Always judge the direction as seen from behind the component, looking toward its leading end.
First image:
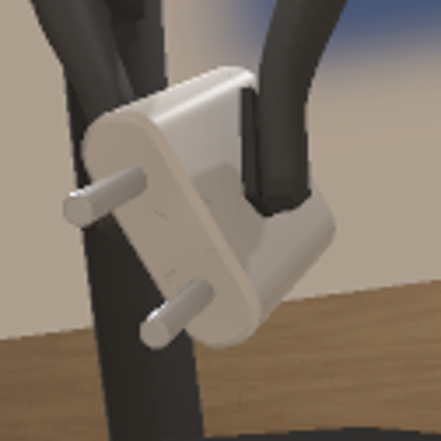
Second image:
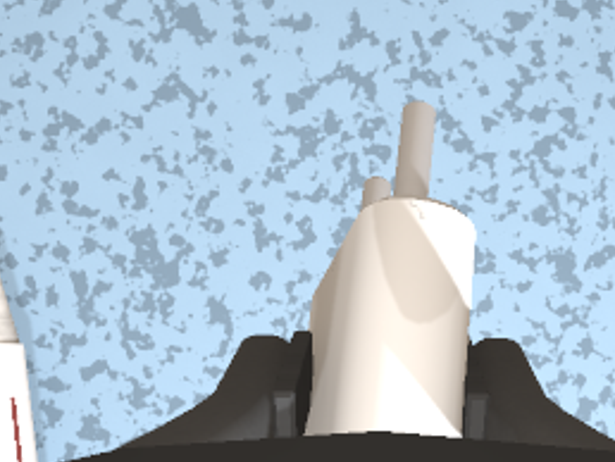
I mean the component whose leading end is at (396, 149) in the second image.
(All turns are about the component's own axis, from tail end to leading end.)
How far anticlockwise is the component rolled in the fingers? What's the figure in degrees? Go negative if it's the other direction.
-17

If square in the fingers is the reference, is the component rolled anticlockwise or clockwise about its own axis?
Clockwise
